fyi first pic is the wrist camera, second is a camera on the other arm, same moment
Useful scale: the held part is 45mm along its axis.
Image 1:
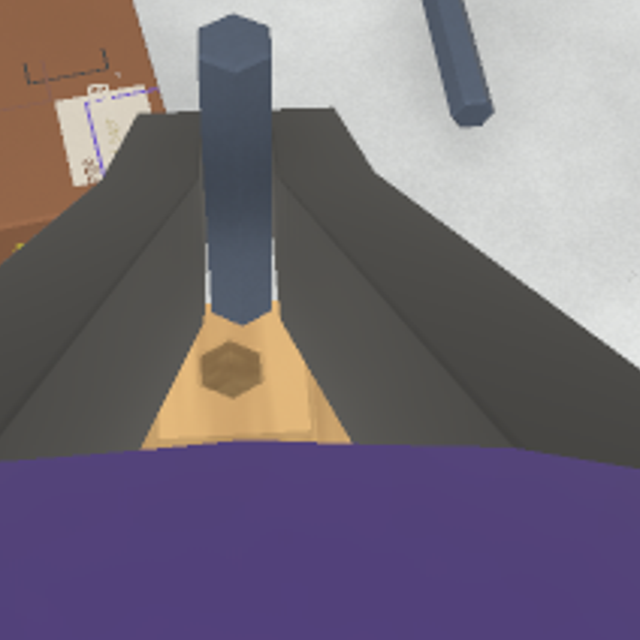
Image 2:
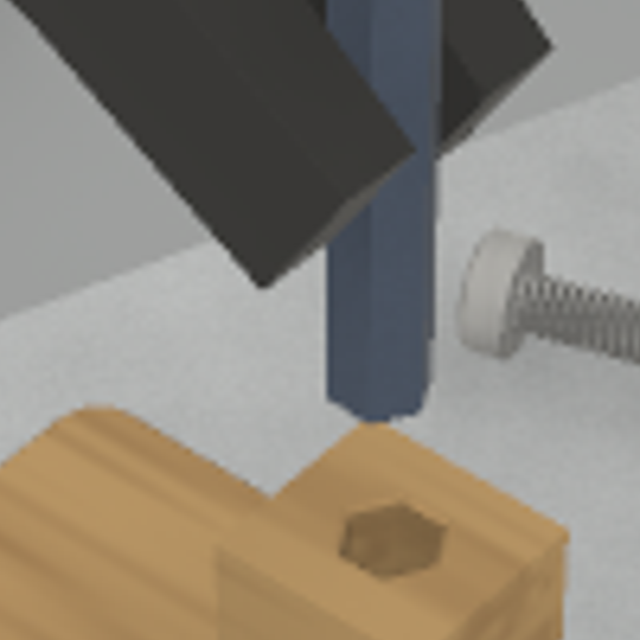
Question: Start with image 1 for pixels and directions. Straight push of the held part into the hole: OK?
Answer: No. Shift the held part 1.6 mm to the left. Then push it straight in.
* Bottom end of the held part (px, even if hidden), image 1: x=241, y=299
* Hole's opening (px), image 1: x=230, y=366
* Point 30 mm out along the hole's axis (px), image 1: x=225, y=229
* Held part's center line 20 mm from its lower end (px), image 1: x=238, y=198
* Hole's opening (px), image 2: x=391, y=536
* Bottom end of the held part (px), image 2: x=379, y=392
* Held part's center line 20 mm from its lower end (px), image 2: x=382, y=173
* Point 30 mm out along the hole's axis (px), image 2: x=397, y=226
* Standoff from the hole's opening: 15.6 mm
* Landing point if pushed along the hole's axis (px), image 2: x=377, y=547
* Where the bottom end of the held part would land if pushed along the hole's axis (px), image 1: x=243, y=366
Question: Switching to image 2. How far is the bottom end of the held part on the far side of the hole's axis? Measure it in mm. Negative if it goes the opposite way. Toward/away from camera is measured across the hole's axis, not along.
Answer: -1.2
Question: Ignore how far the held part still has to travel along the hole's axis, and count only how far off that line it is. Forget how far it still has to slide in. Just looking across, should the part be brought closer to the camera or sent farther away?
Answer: farther away
